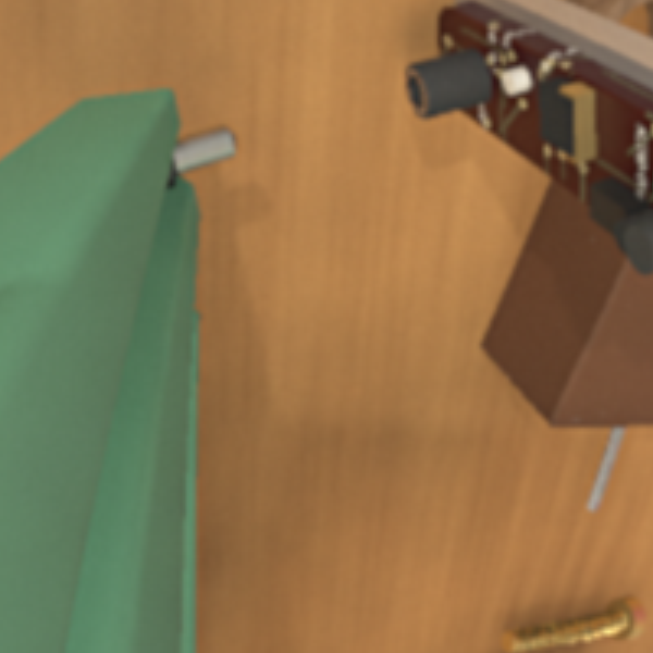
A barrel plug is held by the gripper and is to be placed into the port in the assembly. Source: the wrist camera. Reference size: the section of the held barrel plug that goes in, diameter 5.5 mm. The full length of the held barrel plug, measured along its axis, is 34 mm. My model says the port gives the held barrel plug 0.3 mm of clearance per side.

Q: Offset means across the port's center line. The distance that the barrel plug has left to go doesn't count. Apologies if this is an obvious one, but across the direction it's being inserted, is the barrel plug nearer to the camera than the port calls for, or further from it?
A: nearer

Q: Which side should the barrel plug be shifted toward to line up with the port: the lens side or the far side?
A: the far side

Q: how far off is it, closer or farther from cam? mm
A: closer, 5 mm
